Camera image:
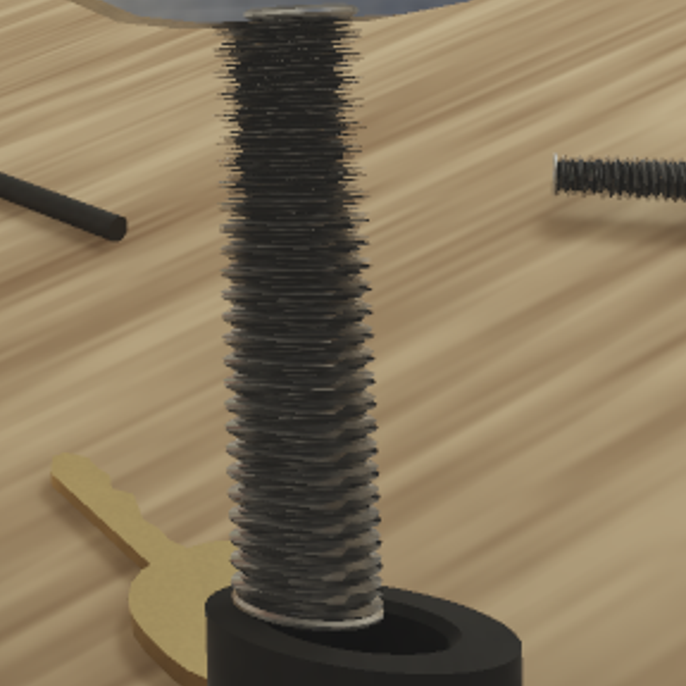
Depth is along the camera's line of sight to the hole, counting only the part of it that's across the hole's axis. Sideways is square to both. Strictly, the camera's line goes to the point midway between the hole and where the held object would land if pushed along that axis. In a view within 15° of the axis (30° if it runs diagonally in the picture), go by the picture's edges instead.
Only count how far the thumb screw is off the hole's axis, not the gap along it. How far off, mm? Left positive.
2 mm

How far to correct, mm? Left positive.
-2 mm
